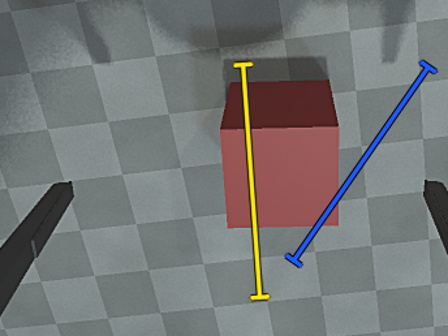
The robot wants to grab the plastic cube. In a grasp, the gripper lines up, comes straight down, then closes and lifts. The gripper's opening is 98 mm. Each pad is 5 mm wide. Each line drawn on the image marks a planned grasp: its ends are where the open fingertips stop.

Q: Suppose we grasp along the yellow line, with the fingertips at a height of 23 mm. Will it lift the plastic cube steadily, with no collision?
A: Yes
